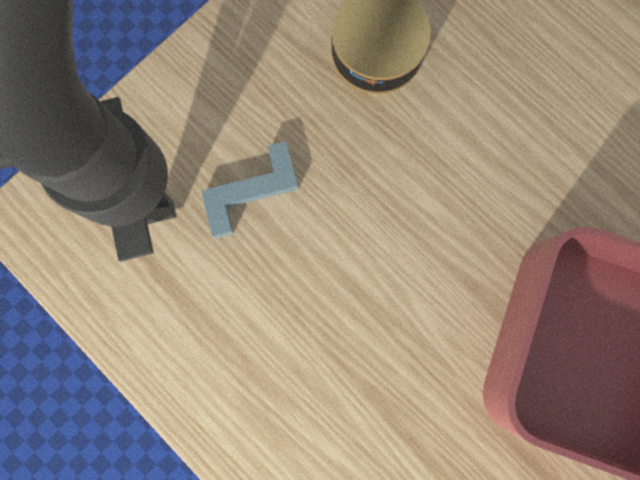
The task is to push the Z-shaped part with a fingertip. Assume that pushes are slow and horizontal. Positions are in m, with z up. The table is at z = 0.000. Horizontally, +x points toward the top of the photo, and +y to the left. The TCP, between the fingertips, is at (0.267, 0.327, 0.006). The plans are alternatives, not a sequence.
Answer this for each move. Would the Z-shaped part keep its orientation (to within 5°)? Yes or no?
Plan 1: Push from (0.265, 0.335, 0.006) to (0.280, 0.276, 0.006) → Yes
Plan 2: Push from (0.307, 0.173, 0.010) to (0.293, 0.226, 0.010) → Yes
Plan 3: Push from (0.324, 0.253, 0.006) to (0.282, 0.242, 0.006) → No
